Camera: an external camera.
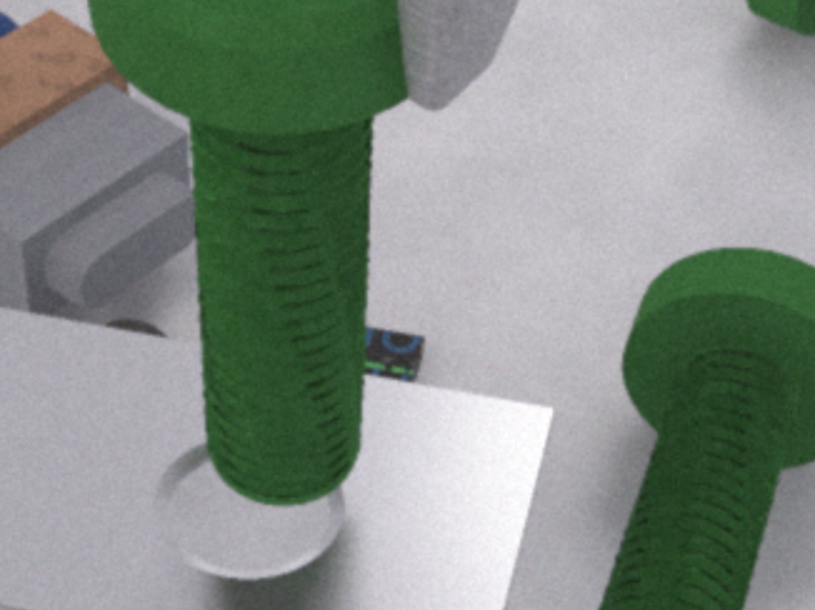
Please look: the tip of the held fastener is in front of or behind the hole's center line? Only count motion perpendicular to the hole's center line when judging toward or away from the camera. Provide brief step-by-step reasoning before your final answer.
Bottom at [283, 445], hole at [248, 504]
Gap along the axis ≈ 8.1 mm
Pushed straight in, it lands at [283, 487]
Its miss has a component of 16.4 px away from the viewer
Scale that way ≈ 5.77 px/mm
Offset = 16.4 / 5.77 = 2.8 mm
Answer: behind

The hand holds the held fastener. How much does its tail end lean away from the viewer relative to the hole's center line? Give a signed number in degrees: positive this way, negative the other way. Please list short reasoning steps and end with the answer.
If it were straight, the held fastener would be seen about 43° from end-on
It's seen about 34° from end-on
Its tail end leans 43 - 34 = 9° toward the viewer, so its bottom points away from the viewer
Answer: -9

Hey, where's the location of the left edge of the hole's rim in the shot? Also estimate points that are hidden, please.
[167, 504]

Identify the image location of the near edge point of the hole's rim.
[248, 566]

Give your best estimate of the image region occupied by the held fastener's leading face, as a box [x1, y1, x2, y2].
[213, 387, 354, 504]

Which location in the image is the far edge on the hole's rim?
[248, 444]

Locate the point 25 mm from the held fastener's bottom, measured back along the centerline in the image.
[282, 327]

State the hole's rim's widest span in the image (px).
162

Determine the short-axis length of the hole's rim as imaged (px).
121

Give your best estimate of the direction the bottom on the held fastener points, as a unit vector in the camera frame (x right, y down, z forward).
[0.03, 0.56, 0.83]
